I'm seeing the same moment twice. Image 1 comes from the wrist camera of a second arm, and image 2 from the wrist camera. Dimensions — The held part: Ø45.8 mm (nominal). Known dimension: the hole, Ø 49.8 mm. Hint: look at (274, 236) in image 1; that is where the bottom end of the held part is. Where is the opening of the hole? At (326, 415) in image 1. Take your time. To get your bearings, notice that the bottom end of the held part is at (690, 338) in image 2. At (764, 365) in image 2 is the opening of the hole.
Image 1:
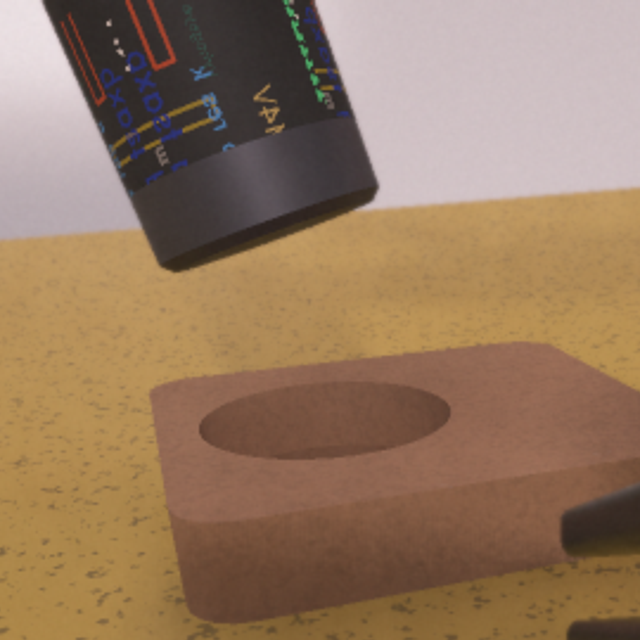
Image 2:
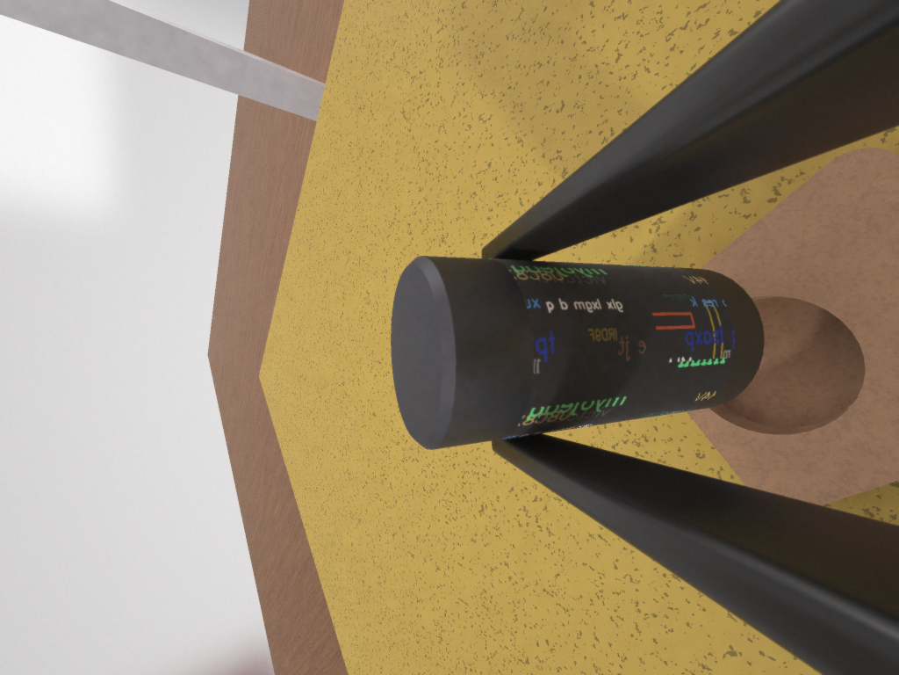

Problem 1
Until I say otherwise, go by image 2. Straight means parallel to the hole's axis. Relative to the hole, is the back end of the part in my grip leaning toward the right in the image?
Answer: No

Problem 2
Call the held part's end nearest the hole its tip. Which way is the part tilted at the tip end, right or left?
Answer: Right

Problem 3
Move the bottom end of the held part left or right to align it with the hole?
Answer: Right

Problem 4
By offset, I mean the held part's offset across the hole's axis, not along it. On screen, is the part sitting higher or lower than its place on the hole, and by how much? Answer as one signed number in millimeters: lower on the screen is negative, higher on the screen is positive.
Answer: +10.1 mm
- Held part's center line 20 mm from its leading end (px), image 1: (232, 130)
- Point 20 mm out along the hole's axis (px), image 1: (316, 314)
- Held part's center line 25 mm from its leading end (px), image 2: (634, 341)
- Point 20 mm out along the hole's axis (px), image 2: (749, 369)
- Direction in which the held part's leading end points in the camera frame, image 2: [0.93, -0.04, 0.37]
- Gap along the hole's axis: 32.3 mm
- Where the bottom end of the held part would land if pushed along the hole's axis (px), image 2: (720, 336)
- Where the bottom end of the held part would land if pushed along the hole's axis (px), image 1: (293, 396)

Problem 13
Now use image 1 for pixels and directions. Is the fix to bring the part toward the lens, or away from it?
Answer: Toward the lens, 15.7 mm.

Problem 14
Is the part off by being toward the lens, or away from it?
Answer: Away from the lens, 15.7 mm.
